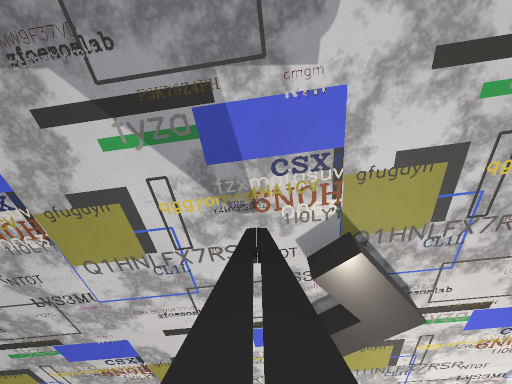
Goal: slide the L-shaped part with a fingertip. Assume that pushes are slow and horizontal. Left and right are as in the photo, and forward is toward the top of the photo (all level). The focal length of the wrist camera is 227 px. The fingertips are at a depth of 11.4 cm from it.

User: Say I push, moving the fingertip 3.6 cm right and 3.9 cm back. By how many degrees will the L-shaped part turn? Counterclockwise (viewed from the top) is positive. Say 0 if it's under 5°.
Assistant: 0

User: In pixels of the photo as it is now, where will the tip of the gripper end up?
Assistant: (317, 283)

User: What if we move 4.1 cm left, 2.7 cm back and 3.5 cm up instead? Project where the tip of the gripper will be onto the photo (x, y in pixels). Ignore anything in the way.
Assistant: (160, 335)
